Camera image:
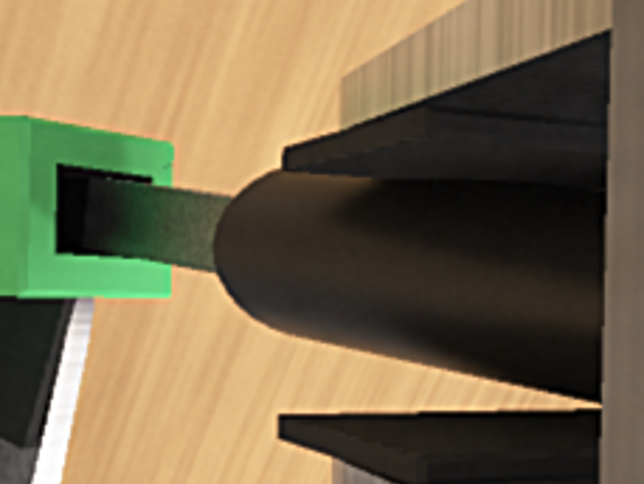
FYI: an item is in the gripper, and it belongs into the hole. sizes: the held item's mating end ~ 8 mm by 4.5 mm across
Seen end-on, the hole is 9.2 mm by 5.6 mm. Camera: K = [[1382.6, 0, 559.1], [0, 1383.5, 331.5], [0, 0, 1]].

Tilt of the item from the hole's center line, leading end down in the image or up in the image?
up
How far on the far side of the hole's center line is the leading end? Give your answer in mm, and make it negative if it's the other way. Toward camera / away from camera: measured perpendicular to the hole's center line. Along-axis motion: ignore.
1
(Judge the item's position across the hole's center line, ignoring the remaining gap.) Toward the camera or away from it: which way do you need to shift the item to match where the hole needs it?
Toward
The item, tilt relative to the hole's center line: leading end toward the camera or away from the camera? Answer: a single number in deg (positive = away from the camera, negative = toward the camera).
13.0
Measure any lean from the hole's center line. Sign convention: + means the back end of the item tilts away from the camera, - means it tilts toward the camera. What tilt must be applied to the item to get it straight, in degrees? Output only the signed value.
+13.0
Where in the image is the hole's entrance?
(106, 213)
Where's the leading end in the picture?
(135, 216)
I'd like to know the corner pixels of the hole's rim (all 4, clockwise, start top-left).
(56, 162), (152, 176), (151, 259), (54, 254)
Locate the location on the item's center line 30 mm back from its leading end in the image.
(500, 278)
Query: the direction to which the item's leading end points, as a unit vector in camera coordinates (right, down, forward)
[-0.82, -0.16, 0.56]
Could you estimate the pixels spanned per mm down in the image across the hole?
15.6
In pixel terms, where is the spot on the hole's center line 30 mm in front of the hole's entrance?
(534, 213)
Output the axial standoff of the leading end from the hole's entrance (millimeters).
1 mm
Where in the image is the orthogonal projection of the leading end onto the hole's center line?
(121, 213)
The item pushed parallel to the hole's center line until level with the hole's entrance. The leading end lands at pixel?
(120, 216)
